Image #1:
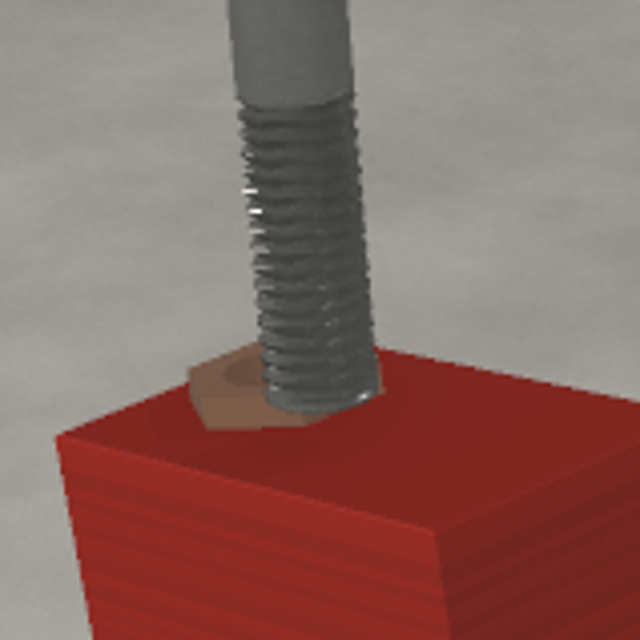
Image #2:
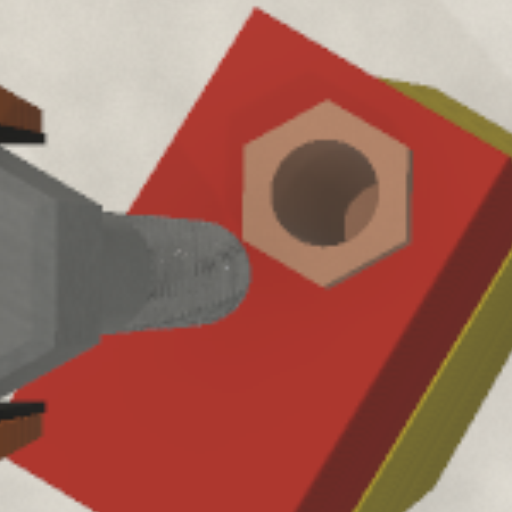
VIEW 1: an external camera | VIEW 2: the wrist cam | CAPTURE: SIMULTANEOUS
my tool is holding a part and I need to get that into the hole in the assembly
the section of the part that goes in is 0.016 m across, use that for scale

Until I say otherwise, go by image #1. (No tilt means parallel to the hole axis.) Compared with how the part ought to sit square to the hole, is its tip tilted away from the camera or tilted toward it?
Away from the camera
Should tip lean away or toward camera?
toward
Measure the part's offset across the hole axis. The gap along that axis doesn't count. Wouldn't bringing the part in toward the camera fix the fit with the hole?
No
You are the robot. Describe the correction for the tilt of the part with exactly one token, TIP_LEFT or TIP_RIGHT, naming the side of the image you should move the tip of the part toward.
TIP_RIGHT
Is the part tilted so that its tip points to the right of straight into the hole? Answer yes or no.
no
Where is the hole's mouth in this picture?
[281, 366]
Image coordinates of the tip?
[322, 395]
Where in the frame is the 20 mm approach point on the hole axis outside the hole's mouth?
[259, 228]
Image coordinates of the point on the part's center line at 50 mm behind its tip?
[289, 30]
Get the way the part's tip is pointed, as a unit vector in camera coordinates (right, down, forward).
[0.08, 0.91, 0.41]
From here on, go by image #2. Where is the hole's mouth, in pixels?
[324, 192]
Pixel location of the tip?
[201, 273]
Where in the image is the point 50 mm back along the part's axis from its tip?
[67, 273]
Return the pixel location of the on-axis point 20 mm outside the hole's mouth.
[291, 175]
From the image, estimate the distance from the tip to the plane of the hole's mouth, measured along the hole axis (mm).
2 mm
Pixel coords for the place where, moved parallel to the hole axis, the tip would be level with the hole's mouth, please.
[205, 274]
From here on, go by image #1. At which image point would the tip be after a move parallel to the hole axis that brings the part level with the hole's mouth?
[324, 408]
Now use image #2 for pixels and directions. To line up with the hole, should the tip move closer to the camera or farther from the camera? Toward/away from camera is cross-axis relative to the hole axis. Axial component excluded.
closer
